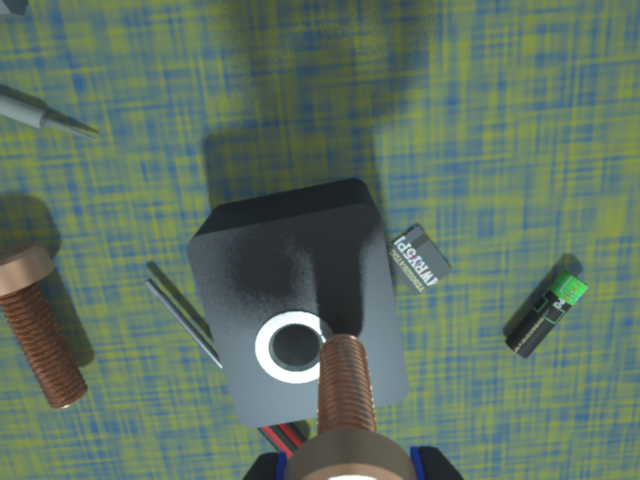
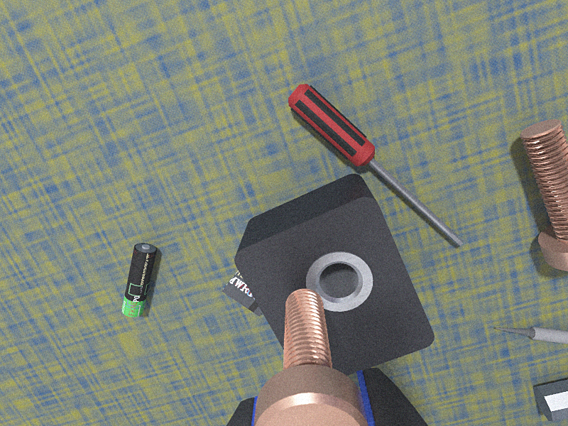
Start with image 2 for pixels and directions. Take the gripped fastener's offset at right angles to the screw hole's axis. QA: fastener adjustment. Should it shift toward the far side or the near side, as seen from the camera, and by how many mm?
Near side, 5.9 mm
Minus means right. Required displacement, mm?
-19.2 mm
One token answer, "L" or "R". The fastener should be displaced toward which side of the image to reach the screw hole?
R
